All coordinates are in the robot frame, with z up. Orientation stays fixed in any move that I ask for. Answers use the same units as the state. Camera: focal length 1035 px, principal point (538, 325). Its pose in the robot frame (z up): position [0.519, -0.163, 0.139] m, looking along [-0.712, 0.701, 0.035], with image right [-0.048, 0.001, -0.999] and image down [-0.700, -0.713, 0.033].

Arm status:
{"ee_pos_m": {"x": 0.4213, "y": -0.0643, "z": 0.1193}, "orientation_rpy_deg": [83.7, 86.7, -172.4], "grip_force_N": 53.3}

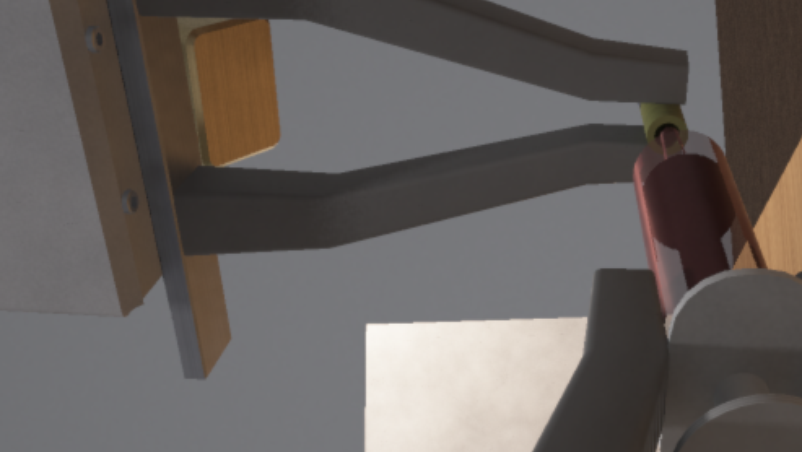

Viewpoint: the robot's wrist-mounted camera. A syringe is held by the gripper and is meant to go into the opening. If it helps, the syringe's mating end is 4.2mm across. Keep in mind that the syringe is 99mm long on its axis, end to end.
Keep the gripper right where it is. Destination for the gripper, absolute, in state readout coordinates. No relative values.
{"x": 0.4213, "y": -0.0643, "z": 0.1193}
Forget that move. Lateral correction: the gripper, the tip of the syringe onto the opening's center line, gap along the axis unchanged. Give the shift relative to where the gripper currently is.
{"x": -0.0033, "y": -0.0008, "z": -0.0005}
